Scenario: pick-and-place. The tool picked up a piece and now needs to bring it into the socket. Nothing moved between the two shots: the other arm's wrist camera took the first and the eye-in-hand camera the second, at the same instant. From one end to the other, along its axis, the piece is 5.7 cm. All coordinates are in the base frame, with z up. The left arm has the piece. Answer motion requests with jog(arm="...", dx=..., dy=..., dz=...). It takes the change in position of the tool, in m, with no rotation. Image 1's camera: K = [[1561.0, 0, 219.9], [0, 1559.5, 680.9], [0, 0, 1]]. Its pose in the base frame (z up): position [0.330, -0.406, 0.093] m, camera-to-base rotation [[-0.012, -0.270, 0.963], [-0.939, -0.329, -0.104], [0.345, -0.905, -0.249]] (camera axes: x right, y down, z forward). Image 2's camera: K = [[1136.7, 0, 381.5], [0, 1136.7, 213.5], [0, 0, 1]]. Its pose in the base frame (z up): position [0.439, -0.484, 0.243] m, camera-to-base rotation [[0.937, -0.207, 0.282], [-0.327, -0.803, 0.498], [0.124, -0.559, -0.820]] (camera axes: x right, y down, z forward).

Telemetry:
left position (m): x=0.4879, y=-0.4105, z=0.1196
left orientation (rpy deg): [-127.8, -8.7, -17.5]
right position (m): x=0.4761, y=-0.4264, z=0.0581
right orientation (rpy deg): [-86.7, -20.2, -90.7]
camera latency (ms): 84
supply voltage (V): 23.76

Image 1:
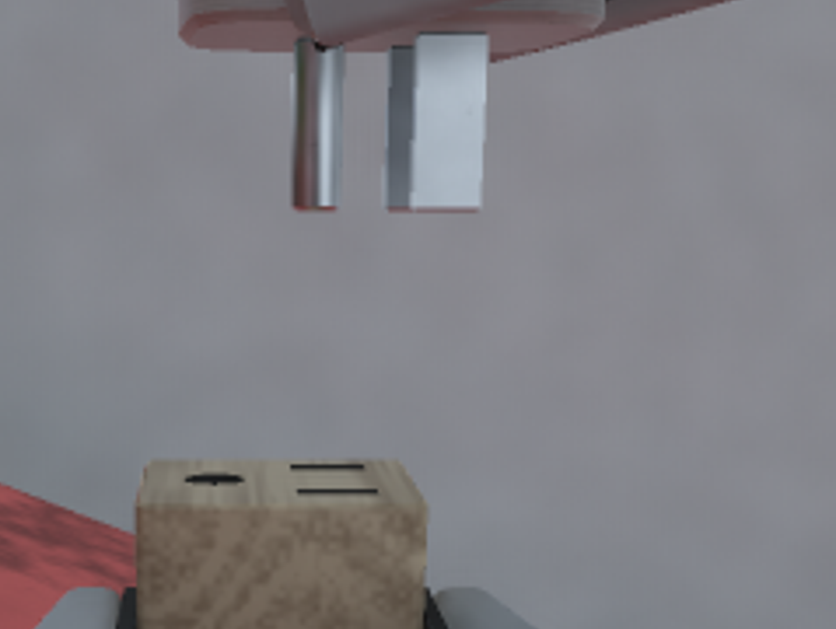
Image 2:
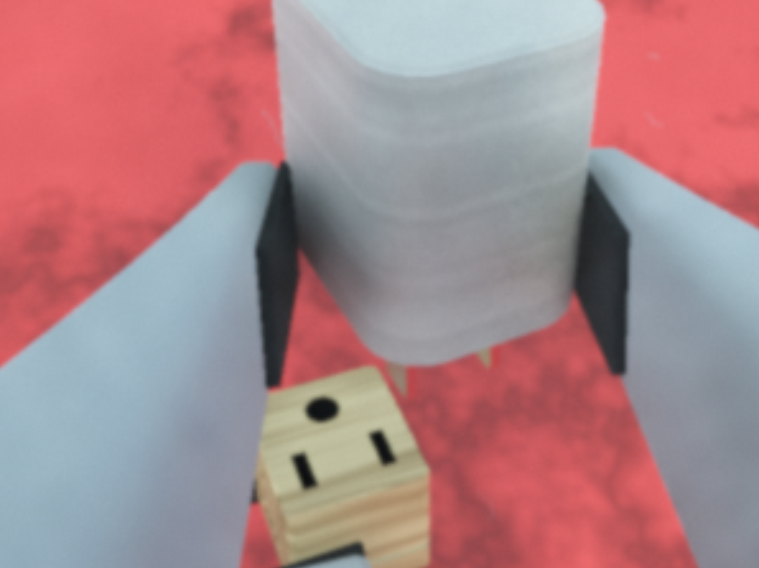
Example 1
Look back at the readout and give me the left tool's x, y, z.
x=0.4879, y=-0.4105, z=0.1196
